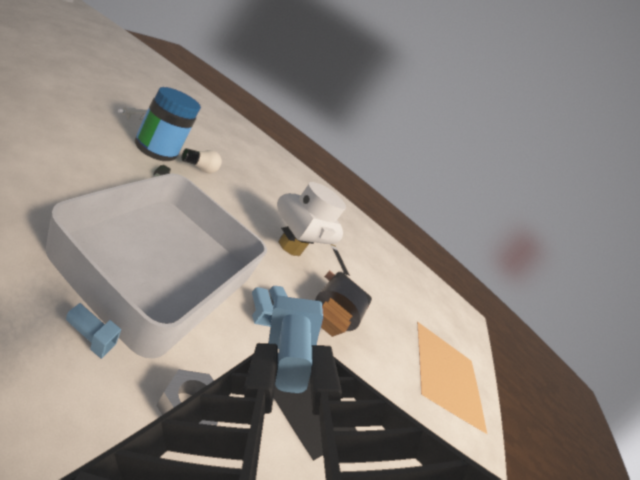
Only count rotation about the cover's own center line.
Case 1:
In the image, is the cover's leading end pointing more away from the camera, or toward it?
Away

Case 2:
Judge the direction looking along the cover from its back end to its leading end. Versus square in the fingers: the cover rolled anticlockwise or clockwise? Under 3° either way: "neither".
Clockwise

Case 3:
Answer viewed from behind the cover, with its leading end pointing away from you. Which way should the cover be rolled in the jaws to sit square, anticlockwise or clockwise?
Anticlockwise

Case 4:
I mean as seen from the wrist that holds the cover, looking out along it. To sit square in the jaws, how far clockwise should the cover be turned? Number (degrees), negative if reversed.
-7

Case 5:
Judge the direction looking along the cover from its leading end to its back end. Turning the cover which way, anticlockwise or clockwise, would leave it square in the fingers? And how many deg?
7° clockwise
